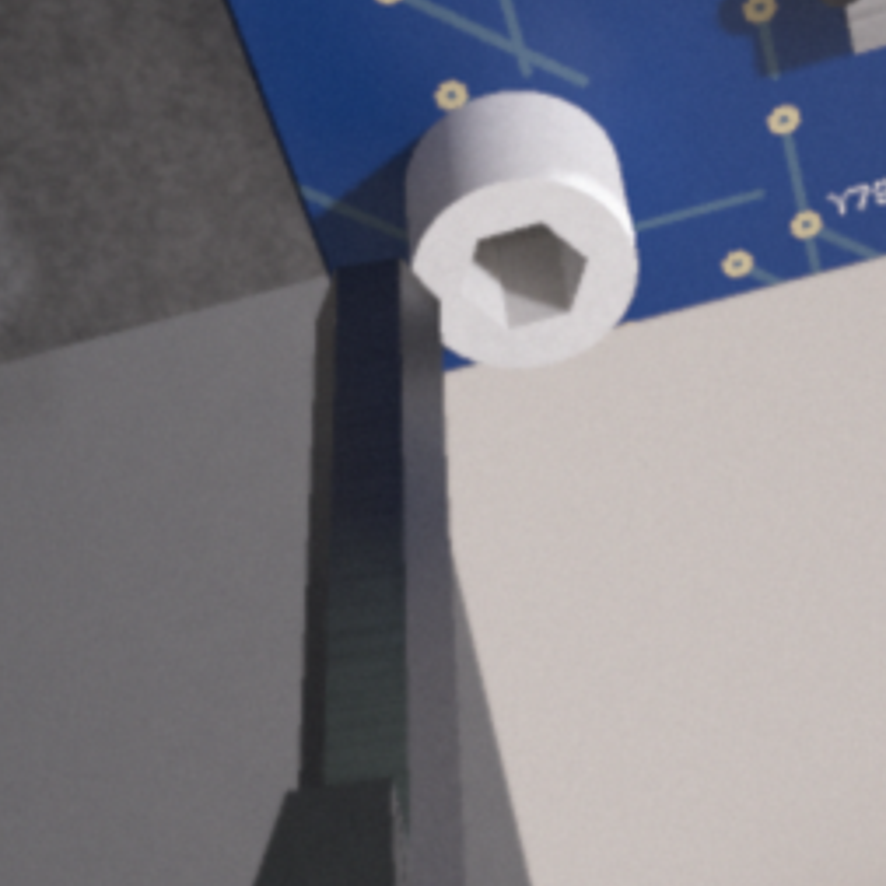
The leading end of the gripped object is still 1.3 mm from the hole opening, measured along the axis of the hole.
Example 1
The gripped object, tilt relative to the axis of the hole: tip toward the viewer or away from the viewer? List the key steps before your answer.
If it were straight, the gripped object would be seen about 35° from end-on
It's seen about 31° from end-on
Its back end leans 35 - 31 = 4° toward the viewer, so its tip points away from the viewer
Answer: away
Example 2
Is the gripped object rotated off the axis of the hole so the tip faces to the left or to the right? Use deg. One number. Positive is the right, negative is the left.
1
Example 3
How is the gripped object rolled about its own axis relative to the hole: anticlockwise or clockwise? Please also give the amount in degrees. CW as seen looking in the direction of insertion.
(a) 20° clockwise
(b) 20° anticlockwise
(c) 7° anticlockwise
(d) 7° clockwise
d
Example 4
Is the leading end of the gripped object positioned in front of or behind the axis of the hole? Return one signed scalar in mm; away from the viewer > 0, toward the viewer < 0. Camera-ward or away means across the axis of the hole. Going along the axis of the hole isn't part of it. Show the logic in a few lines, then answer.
Tip at (378, 305), hole at (524, 276)
Gap along the axis ≈ 1.3 mm
Pushed straight in, it lands at (377, 293)
Its miss has a component of 1.7 px away from the viewer
Scale that way ≈ 13.3 px/mm
Offset = 1.7 / 13.3 = 0.1 mm
Answer: 0.1
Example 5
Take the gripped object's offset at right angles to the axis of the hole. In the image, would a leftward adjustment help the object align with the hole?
No
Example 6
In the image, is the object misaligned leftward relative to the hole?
Yes
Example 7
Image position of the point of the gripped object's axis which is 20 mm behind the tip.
(378, 490)
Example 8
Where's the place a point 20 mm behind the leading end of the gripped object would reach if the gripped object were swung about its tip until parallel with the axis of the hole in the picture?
(389, 508)
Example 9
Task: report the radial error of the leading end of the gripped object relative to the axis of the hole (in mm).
9.3
